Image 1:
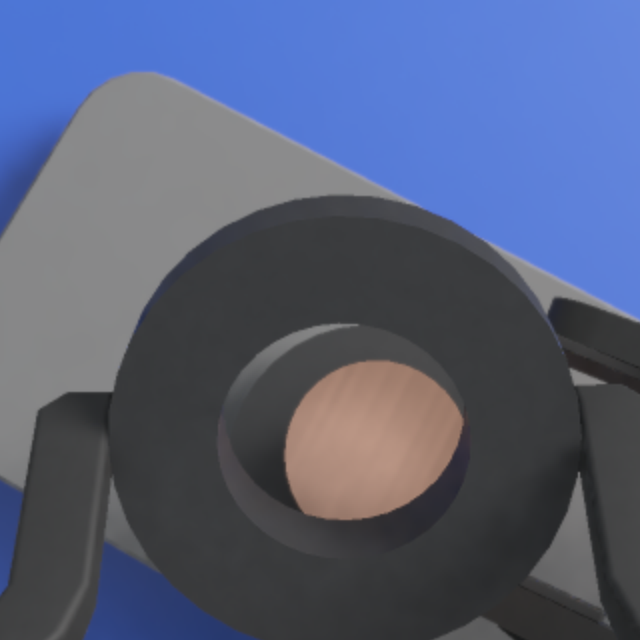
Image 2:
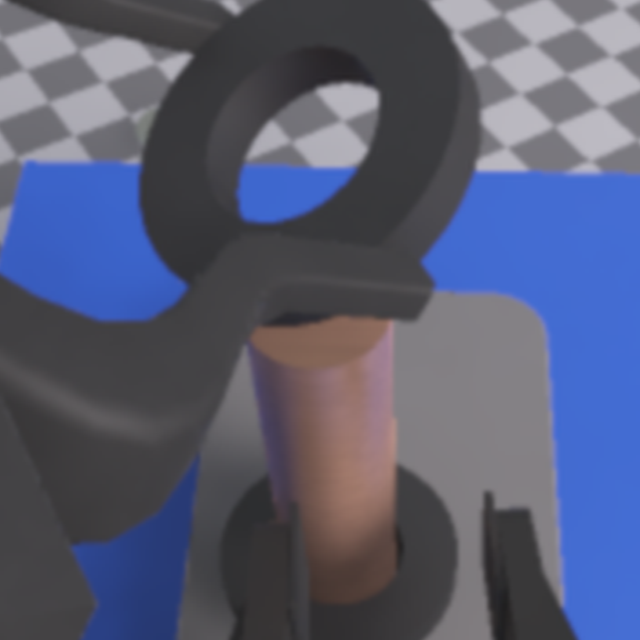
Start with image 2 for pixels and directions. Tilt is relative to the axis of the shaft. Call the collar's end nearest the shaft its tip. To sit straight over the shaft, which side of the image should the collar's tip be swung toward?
Left
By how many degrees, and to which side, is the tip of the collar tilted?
26° to the right
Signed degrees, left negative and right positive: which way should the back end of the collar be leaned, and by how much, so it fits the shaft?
+26°
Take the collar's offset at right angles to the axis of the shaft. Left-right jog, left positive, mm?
2 mm
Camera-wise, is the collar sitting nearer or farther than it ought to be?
farther
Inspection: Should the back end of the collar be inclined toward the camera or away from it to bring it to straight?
The back end should be inclined 11° away from the camera.
